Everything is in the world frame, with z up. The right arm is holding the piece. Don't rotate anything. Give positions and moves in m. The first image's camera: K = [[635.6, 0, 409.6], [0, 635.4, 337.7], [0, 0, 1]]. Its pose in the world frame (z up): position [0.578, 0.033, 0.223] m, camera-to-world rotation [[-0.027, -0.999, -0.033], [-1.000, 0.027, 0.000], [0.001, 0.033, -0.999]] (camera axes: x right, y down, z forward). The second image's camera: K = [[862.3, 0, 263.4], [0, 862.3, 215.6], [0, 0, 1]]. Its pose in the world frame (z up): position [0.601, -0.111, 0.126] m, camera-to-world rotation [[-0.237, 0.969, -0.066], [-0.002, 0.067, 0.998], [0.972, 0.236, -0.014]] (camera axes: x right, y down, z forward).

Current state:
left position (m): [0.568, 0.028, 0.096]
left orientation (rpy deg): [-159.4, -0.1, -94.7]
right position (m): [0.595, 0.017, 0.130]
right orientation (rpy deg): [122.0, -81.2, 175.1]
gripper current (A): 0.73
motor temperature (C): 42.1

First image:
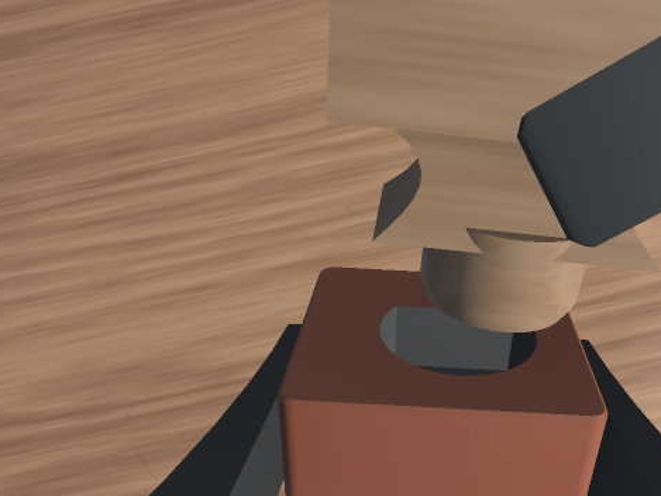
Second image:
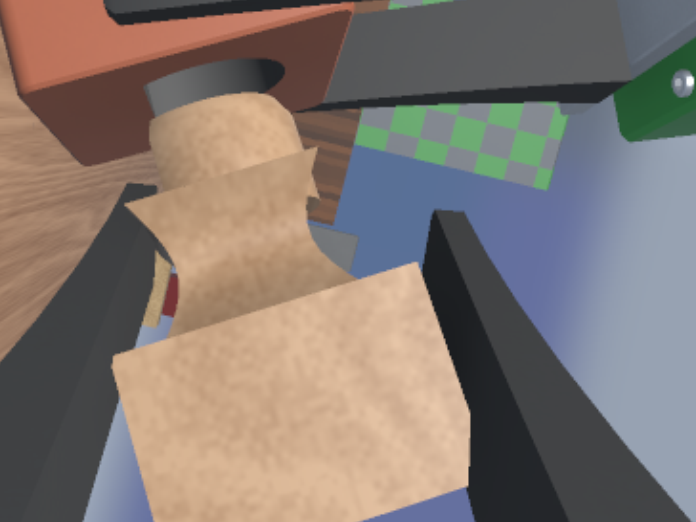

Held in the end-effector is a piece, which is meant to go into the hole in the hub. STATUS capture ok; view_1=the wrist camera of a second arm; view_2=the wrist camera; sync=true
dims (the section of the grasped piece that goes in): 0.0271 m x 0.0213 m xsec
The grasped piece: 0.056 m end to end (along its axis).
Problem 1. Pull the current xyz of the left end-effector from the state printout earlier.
[0.568, 0.028, 0.096]
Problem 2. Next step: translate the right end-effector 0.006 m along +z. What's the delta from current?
[0.000, 0.000, 0.006]
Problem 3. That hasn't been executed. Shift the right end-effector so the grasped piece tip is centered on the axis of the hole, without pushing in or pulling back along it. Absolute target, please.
[0.595, 0.023, 0.131]
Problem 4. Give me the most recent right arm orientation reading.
[122.0, -81.2, 175.1]
